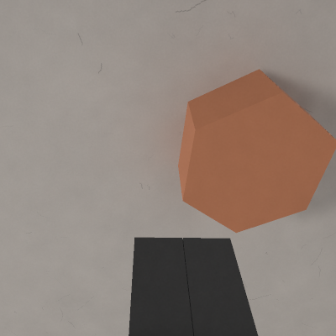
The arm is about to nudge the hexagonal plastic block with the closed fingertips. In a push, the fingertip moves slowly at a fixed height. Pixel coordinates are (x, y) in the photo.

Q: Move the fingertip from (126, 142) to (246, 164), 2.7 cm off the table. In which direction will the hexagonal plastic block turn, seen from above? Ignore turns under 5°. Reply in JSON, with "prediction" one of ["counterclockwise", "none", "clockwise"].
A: {"prediction": "none"}
